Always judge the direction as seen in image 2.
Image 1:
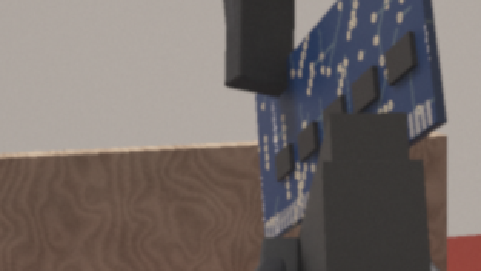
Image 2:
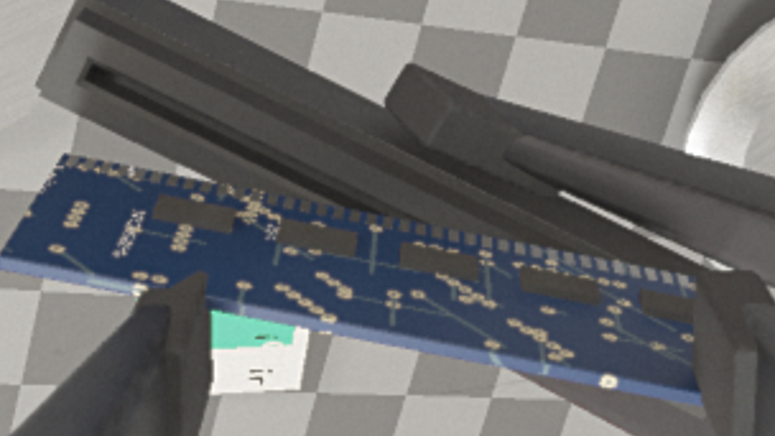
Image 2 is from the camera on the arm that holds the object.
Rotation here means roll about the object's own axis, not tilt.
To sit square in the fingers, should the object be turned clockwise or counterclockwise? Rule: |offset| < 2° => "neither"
Counterclockwise
